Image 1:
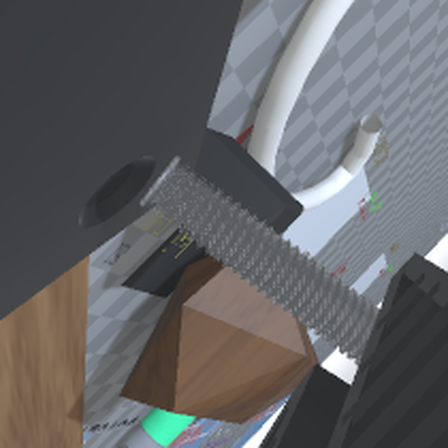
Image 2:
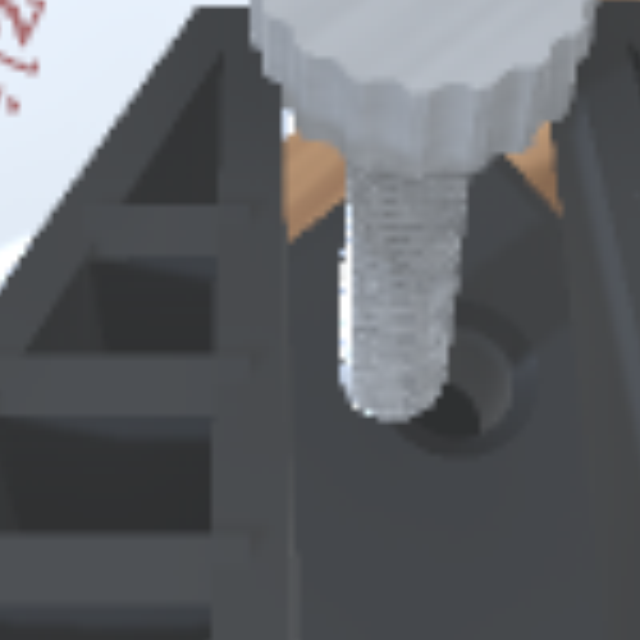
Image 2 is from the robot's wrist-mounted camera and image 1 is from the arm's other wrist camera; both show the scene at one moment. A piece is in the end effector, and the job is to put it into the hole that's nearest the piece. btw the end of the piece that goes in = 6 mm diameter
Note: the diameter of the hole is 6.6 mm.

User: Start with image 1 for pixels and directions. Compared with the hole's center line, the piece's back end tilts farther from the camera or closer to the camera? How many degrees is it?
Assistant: Farther, 17 degrees

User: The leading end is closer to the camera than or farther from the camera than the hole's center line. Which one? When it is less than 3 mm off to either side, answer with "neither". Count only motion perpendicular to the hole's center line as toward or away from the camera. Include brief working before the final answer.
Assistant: Leading end at [157, 179], hole at [118, 192]
Gap along the axis ≈ 2.4 mm
Pushed straight in, it lands at [140, 162]
Its miss has a component of 6.6 px closer to the camera
Scale that way ≈ 3.44 px/mm
Offset = 6.6 / 3.44 = 1.9 mm
Answer: neither

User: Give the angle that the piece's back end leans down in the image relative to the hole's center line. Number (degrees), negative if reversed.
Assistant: -8

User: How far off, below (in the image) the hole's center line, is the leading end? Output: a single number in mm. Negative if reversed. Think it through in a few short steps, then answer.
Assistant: Leading end at [157, 179], hole at [118, 192]
Gap along the axis ≈ 2.4 mm
Pushed straight in, it lands at [140, 162]
Its miss has a component of 37.3 px up in the image
Scale that way ≈ 10.73 px/mm
Offset = 37.3 / 10.73 = 3.5 mm
Answer: -3.5
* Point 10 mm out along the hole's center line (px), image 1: [190, 265]
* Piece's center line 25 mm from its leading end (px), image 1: [365, 334]
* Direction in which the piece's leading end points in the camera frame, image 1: [-0.78, -0.61, -0.16]
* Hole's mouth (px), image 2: [458, 379]
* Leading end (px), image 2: [391, 376]
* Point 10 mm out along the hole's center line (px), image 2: [474, 348]
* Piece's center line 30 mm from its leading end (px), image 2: [418, 44]
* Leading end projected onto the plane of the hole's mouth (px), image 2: [389, 382]

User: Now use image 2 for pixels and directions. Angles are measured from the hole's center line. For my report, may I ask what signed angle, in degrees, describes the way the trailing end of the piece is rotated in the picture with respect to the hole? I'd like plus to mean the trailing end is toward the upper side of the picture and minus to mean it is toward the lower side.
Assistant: +19°

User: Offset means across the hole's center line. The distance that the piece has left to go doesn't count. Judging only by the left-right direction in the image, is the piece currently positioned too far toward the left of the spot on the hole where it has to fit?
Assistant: Yes

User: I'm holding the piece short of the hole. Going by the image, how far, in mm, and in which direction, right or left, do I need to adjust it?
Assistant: 4.0 mm, right
